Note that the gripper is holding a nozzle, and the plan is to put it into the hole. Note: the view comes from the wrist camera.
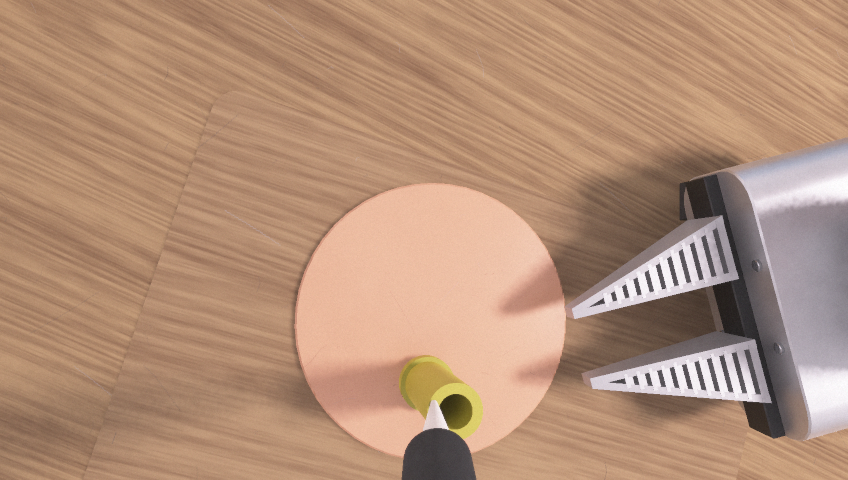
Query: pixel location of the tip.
(433, 403)
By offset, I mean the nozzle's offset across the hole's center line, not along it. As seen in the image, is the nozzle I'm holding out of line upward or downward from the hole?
upward
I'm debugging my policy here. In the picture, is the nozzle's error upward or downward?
Upward
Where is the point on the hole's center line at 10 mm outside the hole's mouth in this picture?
(462, 418)
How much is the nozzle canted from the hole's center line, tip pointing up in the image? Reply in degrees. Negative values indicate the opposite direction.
4
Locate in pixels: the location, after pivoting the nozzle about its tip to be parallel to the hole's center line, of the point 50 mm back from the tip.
(470, 443)
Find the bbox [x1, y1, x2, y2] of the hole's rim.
[438, 393, 472, 429]
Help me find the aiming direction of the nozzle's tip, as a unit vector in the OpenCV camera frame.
[-0.01, -0.03, 1.00]
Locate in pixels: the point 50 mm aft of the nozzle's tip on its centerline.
(437, 458)
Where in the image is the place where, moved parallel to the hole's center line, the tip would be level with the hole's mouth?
(433, 403)
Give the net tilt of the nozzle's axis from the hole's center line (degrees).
11°
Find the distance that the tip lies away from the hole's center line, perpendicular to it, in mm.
8.4 mm
